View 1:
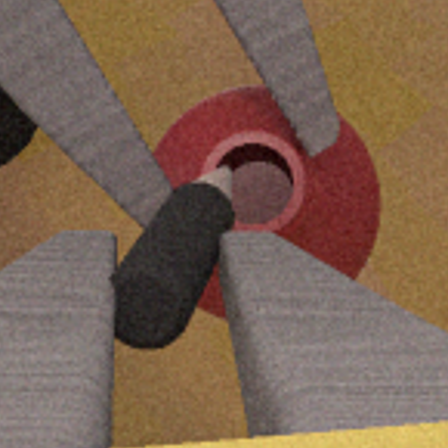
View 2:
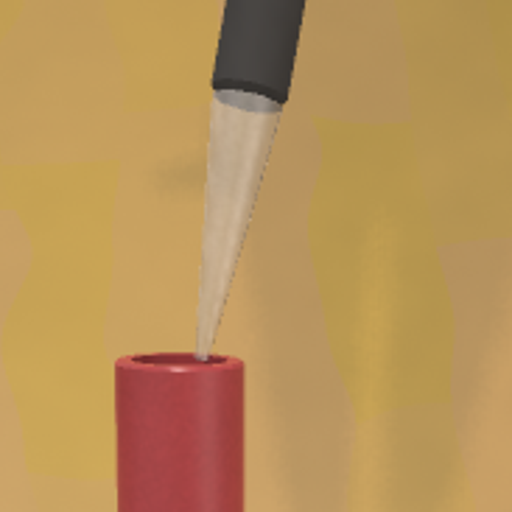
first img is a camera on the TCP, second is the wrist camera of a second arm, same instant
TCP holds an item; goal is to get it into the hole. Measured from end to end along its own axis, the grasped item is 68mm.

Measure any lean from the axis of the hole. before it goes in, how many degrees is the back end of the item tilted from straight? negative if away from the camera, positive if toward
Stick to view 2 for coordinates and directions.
-11°
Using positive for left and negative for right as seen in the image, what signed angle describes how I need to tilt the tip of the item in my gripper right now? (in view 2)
-11°
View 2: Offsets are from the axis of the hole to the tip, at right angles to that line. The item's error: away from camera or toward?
Toward the camera.
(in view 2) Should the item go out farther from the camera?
Yes
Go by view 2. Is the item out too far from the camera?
No
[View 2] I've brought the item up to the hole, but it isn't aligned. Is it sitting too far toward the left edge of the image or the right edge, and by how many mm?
The right edge, 2.3 mm
